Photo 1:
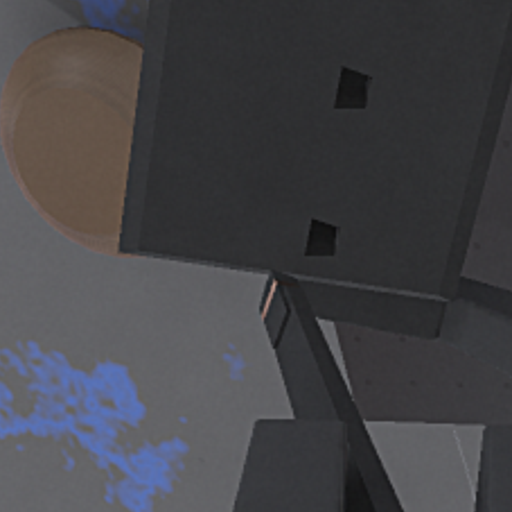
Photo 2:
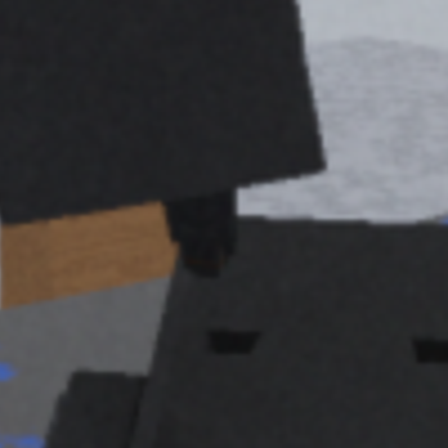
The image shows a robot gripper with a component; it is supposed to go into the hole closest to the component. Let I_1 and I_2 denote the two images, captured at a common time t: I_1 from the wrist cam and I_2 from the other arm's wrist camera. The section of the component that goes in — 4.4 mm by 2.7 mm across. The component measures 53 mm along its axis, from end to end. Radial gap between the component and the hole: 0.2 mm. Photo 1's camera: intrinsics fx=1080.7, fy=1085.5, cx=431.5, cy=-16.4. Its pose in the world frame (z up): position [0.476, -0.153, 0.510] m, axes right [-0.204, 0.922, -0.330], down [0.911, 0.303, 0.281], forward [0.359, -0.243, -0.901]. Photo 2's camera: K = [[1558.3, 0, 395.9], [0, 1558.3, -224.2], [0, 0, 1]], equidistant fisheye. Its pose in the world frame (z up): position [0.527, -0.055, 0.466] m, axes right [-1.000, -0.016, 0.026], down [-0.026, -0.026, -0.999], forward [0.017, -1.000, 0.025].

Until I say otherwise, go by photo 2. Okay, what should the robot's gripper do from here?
Swing the component's back end 2° right and 19° away from the camera, pivoting on its tip. Twist it 8° counterclockwise, as seen from its back end. Move the component 2 mm right and 5 mm towards the camera. Then push it straight in.

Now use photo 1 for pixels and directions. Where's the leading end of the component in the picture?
x=273, y=278

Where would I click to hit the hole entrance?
x=322, y=239

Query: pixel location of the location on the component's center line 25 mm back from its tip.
x=345, y=472

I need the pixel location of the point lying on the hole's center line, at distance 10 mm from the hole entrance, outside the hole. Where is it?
x=316, y=301

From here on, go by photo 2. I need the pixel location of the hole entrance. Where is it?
x=231, y=342

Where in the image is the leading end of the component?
x=207, y=271

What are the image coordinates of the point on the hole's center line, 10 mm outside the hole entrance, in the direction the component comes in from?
x=227, y=251

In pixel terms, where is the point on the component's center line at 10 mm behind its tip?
x=199, y=206

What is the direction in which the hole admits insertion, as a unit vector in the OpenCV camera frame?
[-0.02, 0.94, 0.35]

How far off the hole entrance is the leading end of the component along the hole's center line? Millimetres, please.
4 mm

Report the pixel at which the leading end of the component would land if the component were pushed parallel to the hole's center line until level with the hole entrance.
x=210, y=308

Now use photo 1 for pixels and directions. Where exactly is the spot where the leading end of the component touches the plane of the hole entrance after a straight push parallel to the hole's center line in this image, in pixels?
x=277, y=252

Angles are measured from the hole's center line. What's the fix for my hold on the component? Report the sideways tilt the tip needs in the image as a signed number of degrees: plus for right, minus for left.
19°

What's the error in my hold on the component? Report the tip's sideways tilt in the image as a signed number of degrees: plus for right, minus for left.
-19°

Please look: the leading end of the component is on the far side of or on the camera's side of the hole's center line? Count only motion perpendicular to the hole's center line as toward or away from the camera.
Far side

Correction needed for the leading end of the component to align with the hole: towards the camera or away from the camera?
Towards
